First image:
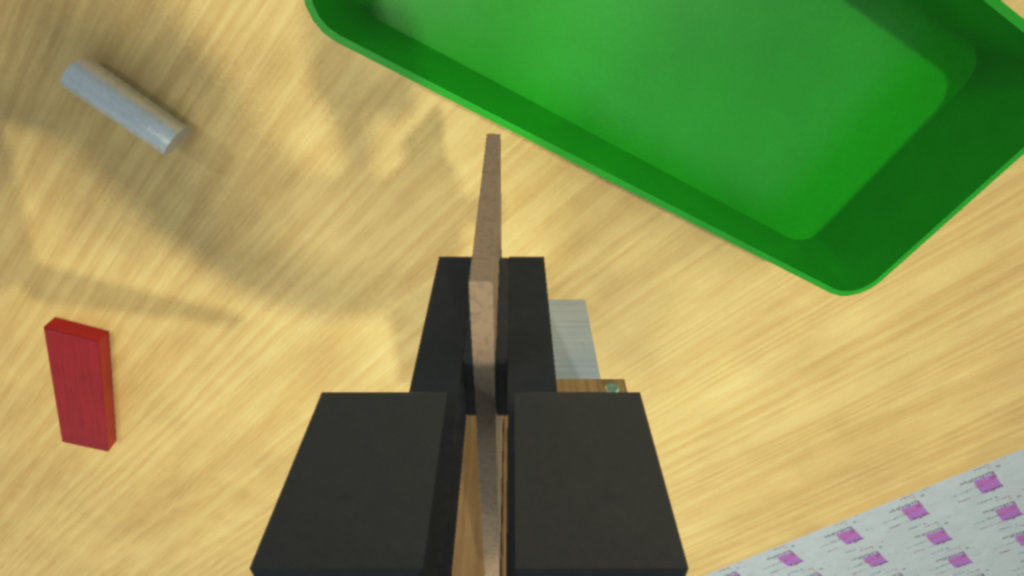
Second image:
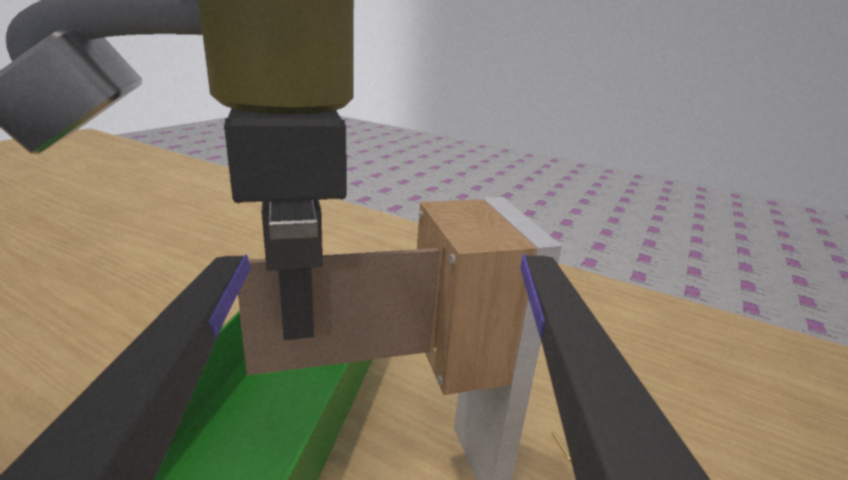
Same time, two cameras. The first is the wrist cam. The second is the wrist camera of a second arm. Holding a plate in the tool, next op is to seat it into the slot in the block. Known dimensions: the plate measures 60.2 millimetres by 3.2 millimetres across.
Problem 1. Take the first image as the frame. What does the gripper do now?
It's lined up and straight, so slide it straight in.
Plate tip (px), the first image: (495, 483)
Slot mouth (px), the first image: (496, 490)
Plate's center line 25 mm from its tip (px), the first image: (494, 426)
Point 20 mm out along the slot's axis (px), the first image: (494, 445)
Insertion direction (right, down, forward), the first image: [0.00, 0.82, 0.58]
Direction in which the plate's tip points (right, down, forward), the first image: [0.00, 0.81, 0.58]
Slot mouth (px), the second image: (439, 301)
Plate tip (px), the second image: (433, 302)
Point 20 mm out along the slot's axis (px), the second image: (400, 305)
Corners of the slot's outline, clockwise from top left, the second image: (442, 246), (445, 250), (435, 352), (433, 347)
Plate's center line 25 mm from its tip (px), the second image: (384, 307)
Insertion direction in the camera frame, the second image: [0.96, -0.06, 0.28]
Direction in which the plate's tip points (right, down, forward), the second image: [0.96, -0.05, 0.28]
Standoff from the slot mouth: 3 mm
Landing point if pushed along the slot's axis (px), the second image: (439, 302)
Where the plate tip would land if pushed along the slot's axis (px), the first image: (496, 489)
